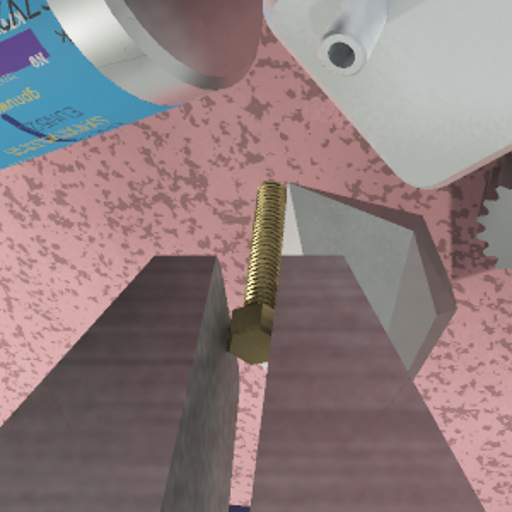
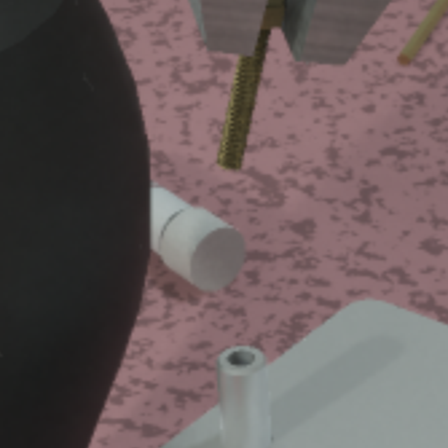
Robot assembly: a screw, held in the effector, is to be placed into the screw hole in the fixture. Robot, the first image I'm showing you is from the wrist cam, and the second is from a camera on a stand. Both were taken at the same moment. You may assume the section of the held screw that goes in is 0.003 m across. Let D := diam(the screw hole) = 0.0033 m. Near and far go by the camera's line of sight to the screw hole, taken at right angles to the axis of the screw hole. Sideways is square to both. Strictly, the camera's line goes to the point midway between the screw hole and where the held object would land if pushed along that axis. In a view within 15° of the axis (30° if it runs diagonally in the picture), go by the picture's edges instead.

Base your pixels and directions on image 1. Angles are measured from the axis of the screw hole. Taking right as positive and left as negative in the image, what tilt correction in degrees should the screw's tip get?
13°
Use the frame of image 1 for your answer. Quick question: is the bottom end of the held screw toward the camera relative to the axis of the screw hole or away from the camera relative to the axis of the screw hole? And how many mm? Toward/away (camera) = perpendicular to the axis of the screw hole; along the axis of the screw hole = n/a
0.4 mm away
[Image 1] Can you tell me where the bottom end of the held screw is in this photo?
(272, 191)
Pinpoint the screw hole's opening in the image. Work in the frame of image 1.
(341, 55)
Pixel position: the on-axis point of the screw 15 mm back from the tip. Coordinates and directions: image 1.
(260, 300)
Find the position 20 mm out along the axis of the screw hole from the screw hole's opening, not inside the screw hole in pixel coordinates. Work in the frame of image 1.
(290, 152)
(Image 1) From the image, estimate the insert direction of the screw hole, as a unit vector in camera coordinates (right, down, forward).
[0.24, -0.72, 0.65]
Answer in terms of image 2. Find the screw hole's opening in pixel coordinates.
(241, 358)
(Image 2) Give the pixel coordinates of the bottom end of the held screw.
(228, 164)
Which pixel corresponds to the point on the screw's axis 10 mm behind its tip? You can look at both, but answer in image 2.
(246, 83)
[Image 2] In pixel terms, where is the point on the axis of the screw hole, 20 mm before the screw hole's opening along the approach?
(231, 209)
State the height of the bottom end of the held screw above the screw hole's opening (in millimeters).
26.0
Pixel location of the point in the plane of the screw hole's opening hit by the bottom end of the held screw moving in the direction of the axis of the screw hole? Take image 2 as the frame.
(241, 360)
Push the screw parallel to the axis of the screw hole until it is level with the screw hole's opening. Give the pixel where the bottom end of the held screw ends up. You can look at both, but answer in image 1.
(341, 58)
